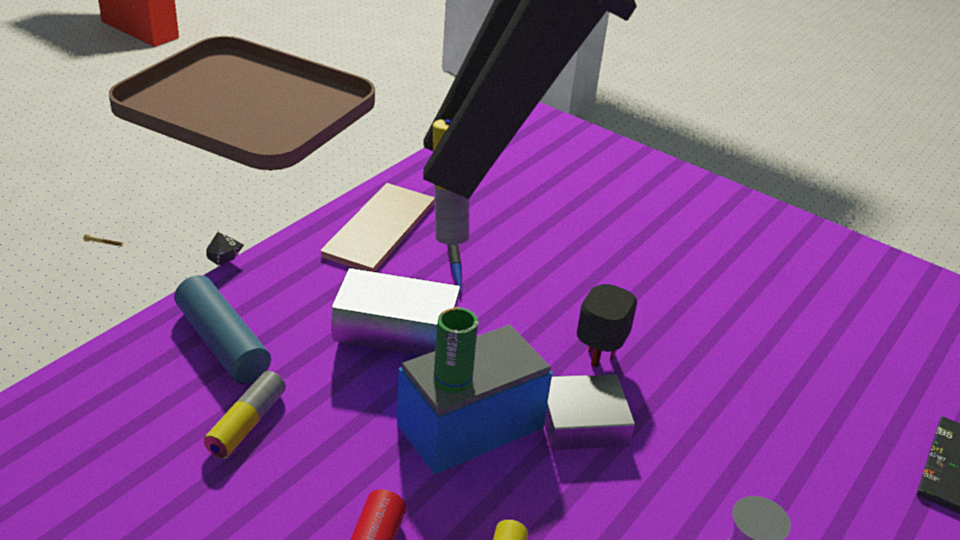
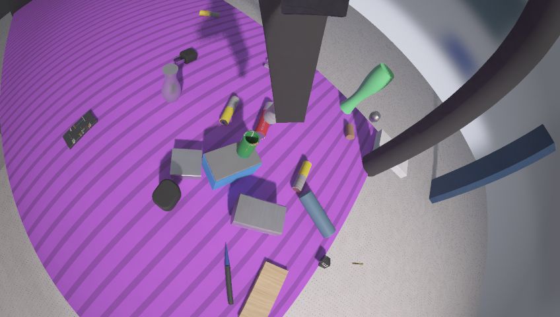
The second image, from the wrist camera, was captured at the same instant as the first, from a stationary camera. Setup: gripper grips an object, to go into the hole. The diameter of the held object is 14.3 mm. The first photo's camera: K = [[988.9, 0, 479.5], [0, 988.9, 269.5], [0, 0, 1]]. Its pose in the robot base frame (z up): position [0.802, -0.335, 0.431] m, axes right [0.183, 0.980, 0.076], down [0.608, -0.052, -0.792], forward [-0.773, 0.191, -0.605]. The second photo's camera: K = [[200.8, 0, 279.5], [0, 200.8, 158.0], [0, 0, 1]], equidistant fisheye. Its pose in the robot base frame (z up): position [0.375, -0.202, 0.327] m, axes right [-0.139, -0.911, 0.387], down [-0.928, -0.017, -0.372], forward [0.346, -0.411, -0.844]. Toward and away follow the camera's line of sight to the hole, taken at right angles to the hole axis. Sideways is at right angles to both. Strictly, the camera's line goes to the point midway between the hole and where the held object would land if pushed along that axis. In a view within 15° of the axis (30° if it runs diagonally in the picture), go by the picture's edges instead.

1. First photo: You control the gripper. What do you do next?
Tilt the object's back end 5° right and 11° closer to the camera, pivoting on its lower end. Move the object 0.51 cm right and 0.06 cm closer to the camera. Then guide it straight in.
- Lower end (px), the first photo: (452, 238)
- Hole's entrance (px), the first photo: (457, 319)
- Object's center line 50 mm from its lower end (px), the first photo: (450, 123)
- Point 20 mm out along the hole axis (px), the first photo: (460, 284)
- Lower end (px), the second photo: (270, 116)
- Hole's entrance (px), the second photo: (251, 137)
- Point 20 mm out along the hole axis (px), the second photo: (257, 128)
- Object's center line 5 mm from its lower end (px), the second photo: (273, 114)
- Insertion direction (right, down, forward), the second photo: [-0.39, 0.37, 0.84]
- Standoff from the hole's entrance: 4.38 cm
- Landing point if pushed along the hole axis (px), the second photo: (256, 139)
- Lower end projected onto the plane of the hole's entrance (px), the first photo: (446, 318)
